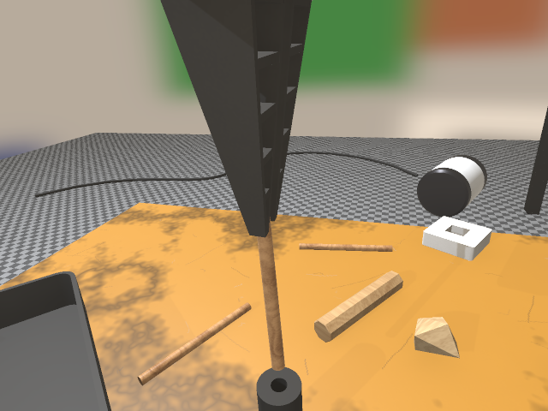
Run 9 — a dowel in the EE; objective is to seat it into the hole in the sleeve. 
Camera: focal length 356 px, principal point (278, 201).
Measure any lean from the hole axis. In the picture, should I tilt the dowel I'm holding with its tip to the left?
Yes
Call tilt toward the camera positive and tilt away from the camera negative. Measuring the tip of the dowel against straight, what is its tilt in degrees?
+5.8°
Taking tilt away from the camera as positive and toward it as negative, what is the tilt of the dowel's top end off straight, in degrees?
+5.8°
